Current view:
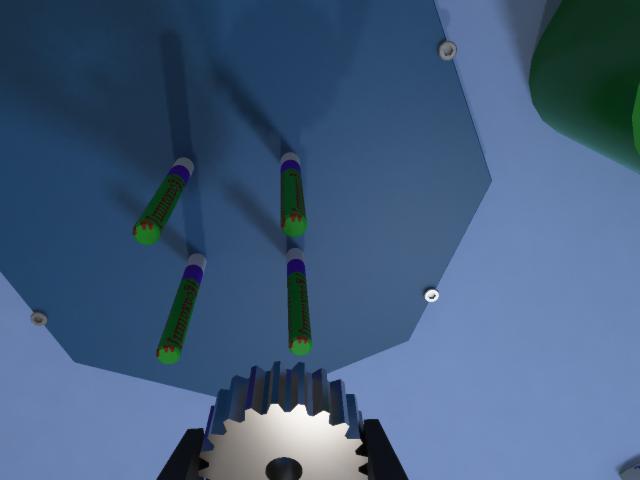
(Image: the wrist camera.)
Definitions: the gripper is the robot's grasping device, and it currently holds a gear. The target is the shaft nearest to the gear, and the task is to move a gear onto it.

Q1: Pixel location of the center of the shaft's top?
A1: (300, 347)
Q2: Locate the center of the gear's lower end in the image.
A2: (285, 424)
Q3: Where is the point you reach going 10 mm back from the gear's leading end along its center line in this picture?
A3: (284, 458)
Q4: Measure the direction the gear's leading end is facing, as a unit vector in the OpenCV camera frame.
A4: [-0.03, -0.40, 0.92]
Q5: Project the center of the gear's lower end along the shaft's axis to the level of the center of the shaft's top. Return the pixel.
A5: (284, 344)
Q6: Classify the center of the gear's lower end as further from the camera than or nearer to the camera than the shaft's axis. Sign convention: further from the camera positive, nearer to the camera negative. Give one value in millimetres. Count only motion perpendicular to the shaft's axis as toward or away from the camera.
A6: -1.2
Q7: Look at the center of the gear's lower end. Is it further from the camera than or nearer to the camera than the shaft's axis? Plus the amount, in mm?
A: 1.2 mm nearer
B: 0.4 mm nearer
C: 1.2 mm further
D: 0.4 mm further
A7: A
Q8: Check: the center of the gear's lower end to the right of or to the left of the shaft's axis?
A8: Left
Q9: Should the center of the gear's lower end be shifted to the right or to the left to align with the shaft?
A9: Right
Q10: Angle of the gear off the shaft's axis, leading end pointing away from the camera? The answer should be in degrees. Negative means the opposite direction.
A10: +1
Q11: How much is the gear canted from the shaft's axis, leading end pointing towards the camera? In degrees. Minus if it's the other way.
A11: -1
